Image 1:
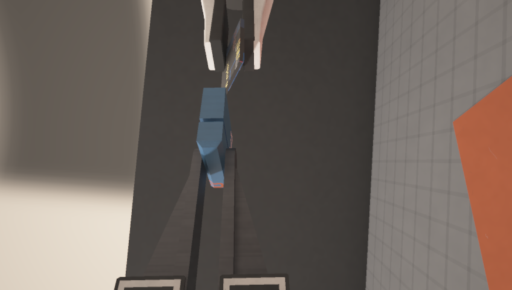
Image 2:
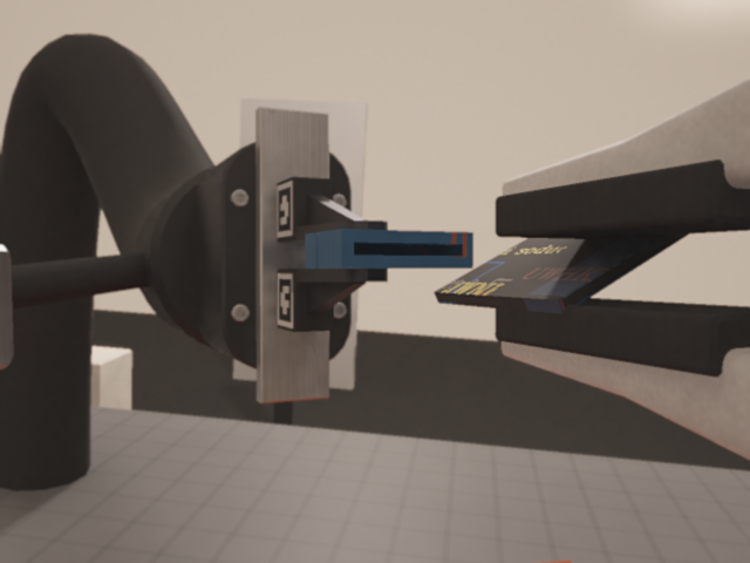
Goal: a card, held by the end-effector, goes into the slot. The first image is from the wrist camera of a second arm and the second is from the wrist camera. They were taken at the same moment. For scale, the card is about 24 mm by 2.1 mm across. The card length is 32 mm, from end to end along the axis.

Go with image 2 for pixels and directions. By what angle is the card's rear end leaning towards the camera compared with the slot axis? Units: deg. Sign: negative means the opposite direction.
0.0
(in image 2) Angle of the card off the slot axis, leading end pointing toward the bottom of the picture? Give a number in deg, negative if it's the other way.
0.0
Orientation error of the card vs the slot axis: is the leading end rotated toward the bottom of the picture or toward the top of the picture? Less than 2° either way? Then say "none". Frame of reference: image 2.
none
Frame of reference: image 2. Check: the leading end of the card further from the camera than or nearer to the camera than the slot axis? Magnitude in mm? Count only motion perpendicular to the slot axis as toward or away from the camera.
Further, 3.4 mm
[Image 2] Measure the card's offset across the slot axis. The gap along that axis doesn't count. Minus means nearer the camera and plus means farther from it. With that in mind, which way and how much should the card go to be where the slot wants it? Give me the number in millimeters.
-3.4 mm
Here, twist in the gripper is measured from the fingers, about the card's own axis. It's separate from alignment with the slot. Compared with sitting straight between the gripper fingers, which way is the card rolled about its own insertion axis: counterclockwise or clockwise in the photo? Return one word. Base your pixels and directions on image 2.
counterclockwise
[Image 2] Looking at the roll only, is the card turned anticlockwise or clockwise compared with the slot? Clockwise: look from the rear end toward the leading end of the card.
Anticlockwise
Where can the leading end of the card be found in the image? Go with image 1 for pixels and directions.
(231, 81)
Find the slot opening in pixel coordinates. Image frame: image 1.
(219, 116)
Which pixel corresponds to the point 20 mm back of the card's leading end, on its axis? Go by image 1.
(232, 53)
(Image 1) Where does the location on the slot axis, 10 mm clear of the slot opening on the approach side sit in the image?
(221, 97)
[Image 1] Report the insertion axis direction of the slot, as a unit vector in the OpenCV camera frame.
[0.02, 0.82, -0.58]
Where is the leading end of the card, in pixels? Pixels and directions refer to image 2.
(490, 265)
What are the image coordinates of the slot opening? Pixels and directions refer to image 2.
(410, 249)
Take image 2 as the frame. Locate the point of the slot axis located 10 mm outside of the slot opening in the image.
(434, 248)
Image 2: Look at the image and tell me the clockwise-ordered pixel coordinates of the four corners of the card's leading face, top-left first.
(432, 291), (539, 230), (544, 241), (437, 303)
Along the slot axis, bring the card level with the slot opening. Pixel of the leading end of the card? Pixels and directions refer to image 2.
(425, 266)
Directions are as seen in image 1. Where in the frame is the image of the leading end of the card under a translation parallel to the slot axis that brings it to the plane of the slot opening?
(229, 121)
